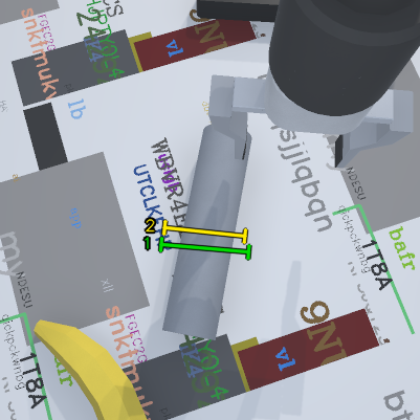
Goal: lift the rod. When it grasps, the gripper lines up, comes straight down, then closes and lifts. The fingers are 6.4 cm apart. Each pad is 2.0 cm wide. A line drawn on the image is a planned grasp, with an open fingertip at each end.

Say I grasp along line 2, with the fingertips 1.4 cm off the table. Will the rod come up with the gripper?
Yes
